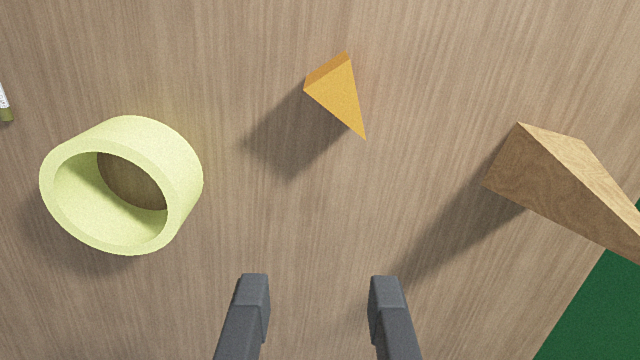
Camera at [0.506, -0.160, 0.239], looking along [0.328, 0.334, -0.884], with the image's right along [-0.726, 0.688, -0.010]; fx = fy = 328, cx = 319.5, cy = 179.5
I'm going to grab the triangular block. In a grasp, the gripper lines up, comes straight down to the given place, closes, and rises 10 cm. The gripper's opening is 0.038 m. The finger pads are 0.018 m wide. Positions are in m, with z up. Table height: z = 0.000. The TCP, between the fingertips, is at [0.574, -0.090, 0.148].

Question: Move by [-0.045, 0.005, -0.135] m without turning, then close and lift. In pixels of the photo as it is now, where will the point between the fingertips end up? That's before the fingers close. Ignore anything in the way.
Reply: [372, 117]

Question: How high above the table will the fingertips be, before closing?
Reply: 0.014 m

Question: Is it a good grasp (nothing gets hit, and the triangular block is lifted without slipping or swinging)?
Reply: No.
